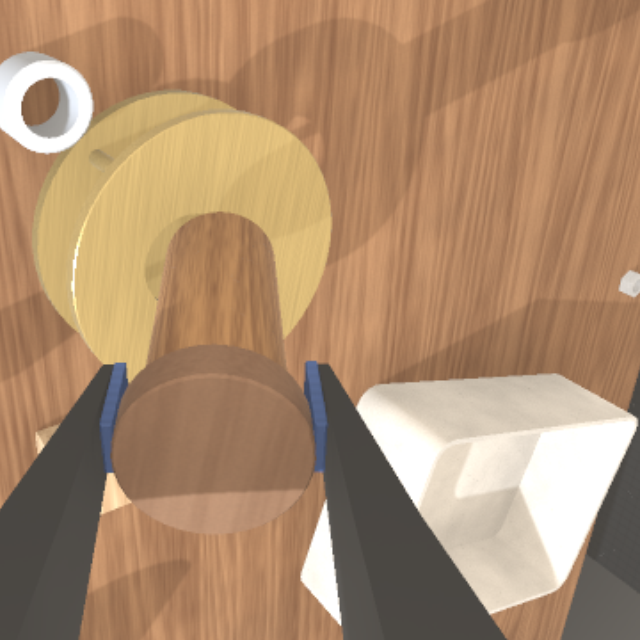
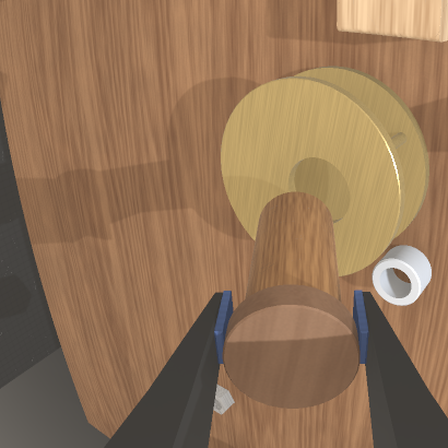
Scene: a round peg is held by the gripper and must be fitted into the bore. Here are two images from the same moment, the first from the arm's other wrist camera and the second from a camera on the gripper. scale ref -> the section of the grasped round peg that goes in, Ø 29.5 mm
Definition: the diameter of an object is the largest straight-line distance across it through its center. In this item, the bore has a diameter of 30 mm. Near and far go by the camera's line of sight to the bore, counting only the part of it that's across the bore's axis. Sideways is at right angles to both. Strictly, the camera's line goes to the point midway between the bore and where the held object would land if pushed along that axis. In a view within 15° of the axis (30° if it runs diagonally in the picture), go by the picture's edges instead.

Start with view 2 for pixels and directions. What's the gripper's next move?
Tilt the round peg's rear end 20° toward the top of the picture and 25° further from the camera, pivoting on its tip. Move the round peg 6 mm toward the top of the picture and 4 mm nearer to the camera. Then slide it straight in.
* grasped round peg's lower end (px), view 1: (220, 262)
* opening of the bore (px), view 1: (190, 262)
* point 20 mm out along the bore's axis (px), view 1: (225, 288)
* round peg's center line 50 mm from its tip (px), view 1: (216, 364)
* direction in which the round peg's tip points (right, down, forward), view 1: [0.00, -0.47, 0.88]
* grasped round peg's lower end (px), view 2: (295, 226)
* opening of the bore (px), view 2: (318, 191)
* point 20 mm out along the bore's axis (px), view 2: (292, 209)
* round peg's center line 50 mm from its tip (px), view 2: (293, 297)
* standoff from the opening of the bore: 19 mm
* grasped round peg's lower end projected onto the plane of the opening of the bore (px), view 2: (320, 208)
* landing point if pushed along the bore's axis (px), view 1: (186, 239)
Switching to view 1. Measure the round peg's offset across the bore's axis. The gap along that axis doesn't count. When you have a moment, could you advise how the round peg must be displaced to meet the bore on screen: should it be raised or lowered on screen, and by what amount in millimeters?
Lowered, 5 mm
